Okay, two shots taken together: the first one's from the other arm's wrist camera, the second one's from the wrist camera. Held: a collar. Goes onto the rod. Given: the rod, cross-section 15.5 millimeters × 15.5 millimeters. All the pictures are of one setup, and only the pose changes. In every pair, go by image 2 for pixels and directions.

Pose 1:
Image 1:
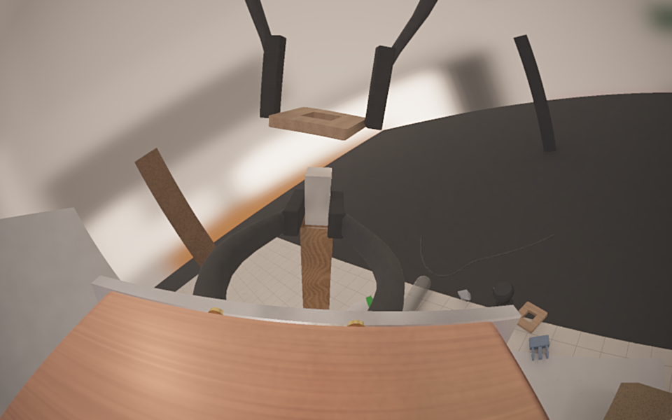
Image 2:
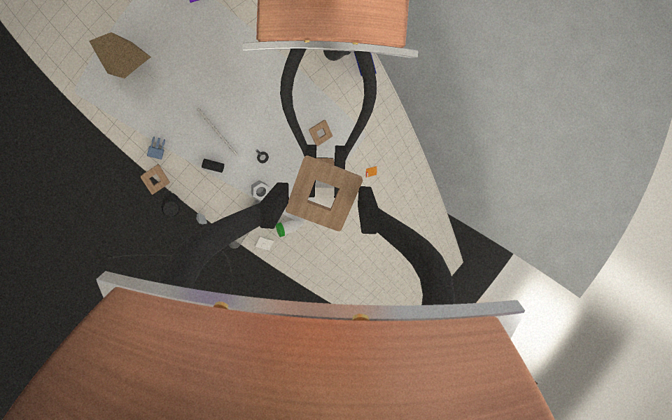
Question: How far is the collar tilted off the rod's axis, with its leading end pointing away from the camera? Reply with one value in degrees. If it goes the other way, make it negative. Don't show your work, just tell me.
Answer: 0

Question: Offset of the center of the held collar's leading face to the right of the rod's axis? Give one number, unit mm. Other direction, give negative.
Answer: -0.6

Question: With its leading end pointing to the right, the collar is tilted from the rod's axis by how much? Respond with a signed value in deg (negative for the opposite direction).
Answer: 4
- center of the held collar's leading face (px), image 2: (323,193)
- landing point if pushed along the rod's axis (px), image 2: (323,181)
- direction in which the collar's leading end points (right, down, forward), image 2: [0.02, -0.37, 0.93]

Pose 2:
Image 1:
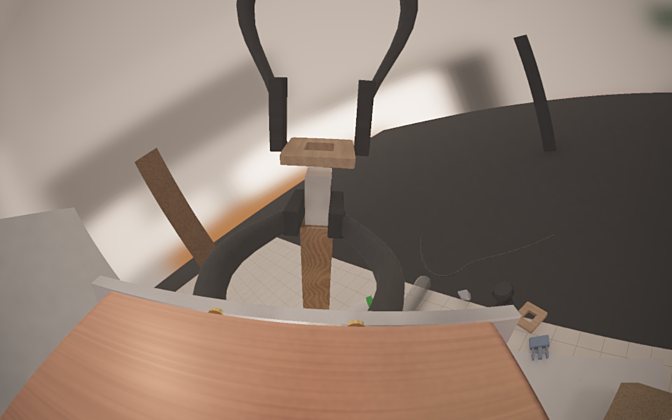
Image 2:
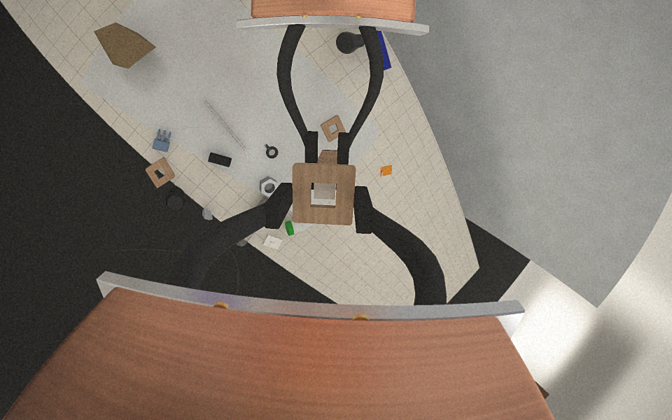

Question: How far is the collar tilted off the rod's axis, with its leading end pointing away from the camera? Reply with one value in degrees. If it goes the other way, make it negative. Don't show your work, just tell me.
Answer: 0

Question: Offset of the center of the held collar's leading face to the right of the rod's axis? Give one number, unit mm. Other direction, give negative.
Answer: 0.0

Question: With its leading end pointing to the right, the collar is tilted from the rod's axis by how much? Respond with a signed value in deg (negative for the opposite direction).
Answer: 0
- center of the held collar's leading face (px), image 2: (323,193)
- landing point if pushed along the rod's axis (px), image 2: (324,188)
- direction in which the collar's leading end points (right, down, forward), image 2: [0.02, -0.37, 0.93]
